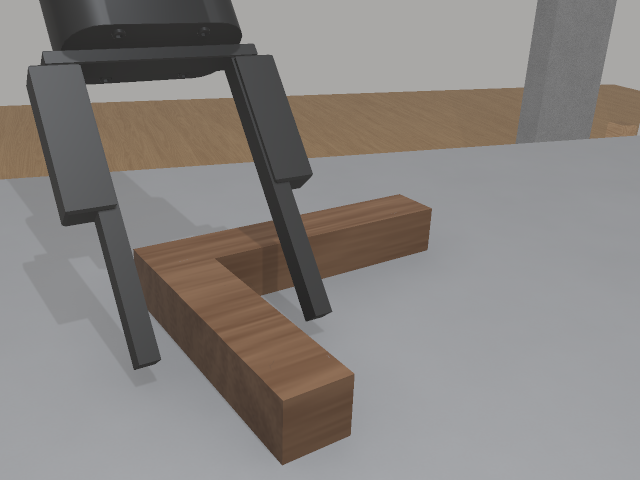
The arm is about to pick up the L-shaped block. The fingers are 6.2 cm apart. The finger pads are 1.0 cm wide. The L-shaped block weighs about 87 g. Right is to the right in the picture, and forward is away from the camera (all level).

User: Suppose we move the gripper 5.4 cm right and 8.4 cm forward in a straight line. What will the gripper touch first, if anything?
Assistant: The L-shaped block
